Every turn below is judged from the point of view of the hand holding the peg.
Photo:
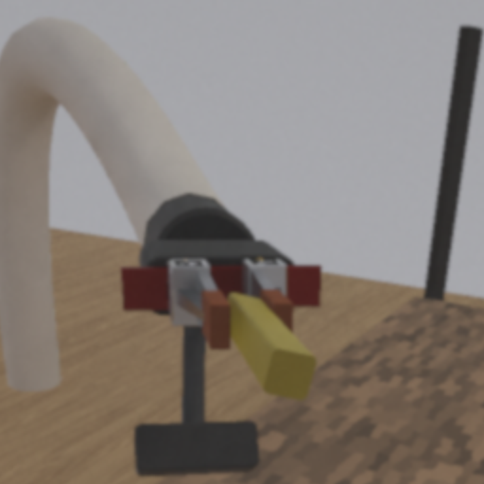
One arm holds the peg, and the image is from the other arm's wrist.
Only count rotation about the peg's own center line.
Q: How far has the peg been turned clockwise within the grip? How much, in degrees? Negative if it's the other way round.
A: -14
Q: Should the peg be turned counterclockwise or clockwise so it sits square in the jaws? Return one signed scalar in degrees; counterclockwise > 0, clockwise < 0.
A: -14
